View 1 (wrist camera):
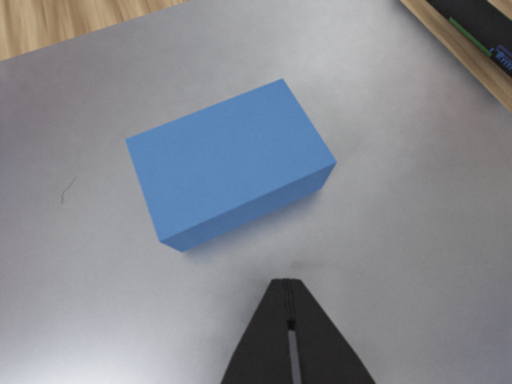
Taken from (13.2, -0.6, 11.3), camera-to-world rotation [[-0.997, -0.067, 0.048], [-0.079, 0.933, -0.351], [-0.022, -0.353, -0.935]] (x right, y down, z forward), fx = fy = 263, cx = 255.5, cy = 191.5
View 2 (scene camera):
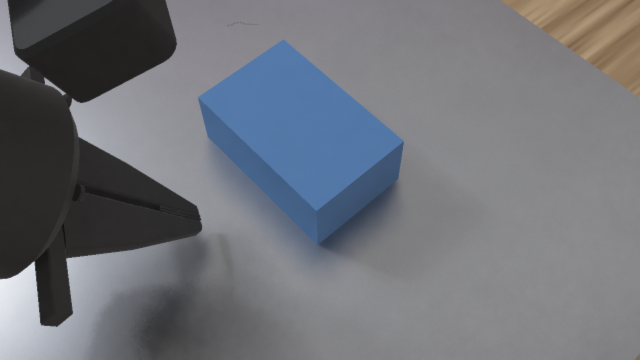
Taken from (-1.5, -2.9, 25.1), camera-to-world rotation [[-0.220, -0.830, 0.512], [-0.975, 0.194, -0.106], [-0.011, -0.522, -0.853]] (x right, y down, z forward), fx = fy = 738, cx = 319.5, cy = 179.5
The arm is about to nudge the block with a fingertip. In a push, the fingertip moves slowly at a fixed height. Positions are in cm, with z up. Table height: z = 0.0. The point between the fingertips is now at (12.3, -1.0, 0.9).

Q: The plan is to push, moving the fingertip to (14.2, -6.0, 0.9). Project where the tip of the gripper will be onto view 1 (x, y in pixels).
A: (246, 159)

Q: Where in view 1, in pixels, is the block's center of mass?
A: (231, 166)

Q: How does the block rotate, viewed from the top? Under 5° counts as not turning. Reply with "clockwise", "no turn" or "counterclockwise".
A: counterclockwise

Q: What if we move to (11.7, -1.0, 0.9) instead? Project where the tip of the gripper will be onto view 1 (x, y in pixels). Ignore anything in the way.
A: (302, 284)

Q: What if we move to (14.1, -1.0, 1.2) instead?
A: (238, 278)

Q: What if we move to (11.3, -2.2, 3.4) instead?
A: (328, 240)

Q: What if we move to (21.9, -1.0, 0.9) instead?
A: (40, 262)
